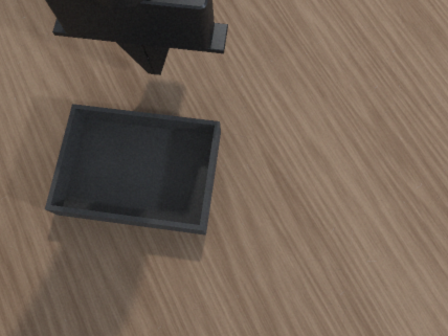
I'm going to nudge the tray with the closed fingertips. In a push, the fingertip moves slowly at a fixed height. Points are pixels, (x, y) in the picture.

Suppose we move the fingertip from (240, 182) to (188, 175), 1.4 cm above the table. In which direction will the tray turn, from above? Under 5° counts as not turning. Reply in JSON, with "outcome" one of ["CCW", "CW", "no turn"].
{"outcome": "no turn"}
